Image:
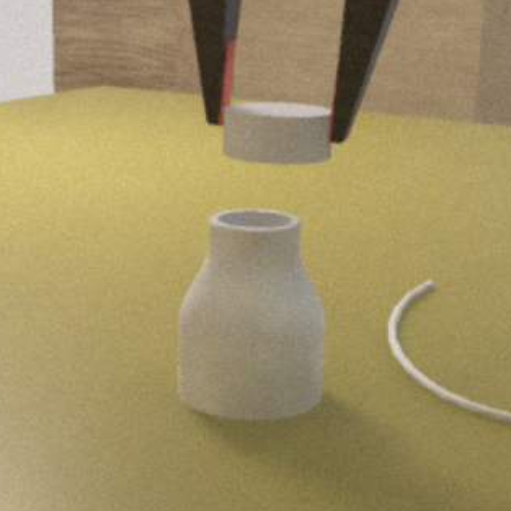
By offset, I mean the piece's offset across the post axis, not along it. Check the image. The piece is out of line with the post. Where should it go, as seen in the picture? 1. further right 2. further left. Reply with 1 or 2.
2

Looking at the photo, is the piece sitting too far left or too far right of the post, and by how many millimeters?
Too far right, 7.8 mm
